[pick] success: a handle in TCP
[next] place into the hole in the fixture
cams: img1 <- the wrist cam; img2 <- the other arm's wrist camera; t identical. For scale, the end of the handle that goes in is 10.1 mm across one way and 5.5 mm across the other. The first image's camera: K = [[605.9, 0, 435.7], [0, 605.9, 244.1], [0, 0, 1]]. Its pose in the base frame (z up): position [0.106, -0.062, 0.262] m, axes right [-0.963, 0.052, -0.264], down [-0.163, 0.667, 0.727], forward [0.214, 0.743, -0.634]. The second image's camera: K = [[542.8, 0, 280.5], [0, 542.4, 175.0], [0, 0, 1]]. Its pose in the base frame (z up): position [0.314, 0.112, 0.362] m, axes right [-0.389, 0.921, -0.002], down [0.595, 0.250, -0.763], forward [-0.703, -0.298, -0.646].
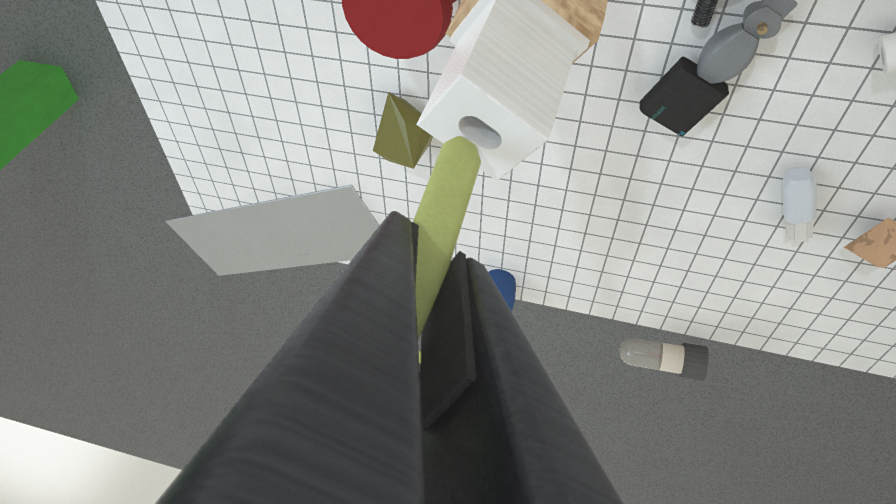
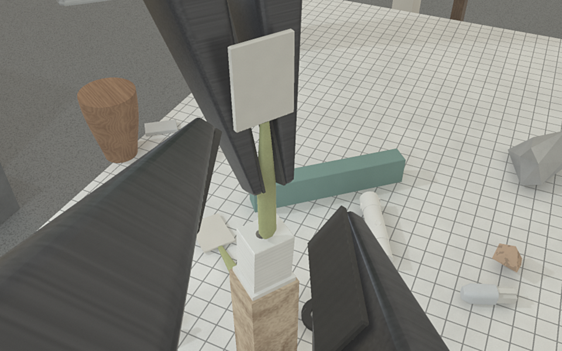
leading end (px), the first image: [464, 144]
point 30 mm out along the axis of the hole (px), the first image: [441, 229]

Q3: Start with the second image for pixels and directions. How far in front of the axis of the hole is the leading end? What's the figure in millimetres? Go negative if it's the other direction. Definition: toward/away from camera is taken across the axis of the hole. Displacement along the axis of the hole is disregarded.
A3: 4.0
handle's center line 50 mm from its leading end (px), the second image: [265, 160]

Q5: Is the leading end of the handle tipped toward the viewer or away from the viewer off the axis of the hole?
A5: toward

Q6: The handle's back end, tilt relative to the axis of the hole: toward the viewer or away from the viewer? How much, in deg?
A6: away, 5°

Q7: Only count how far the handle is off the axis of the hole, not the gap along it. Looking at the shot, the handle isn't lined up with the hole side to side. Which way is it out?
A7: Right

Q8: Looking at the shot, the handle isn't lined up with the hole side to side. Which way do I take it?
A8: Left
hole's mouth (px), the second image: [265, 232]
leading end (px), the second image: [267, 235]
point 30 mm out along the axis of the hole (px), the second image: [266, 193]

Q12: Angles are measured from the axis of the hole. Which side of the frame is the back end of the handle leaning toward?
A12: Left
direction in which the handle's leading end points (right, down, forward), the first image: [0.24, -0.72, 0.65]
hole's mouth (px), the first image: [480, 132]
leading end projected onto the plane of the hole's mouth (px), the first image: [467, 139]
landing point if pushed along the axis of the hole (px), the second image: [267, 238]

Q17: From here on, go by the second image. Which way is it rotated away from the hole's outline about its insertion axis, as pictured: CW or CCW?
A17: CCW

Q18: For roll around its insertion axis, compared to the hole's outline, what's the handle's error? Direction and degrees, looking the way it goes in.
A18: Counterclockwise 2°
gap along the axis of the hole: 1.9 mm

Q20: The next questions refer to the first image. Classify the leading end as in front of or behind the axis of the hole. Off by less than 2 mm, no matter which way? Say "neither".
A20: behind

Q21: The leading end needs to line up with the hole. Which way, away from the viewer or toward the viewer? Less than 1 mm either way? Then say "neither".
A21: toward
